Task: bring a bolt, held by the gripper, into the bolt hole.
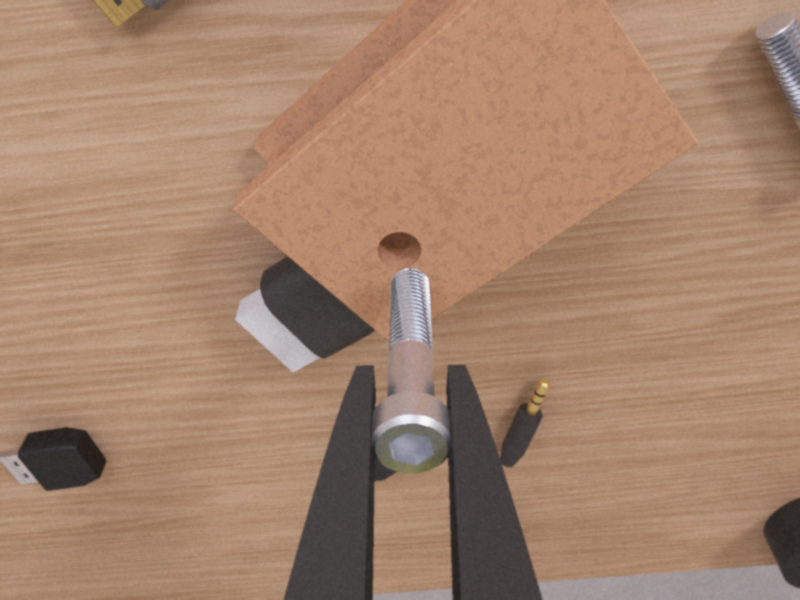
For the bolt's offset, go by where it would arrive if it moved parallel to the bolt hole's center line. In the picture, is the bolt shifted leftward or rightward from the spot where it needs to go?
It's shifted rightward.

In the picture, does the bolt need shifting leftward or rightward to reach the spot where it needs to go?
It needs shifting leftward.

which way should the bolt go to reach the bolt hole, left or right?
left

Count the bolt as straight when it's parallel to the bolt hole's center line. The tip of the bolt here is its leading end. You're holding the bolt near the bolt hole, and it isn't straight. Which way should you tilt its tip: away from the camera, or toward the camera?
toward

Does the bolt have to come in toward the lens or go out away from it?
in

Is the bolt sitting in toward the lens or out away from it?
out
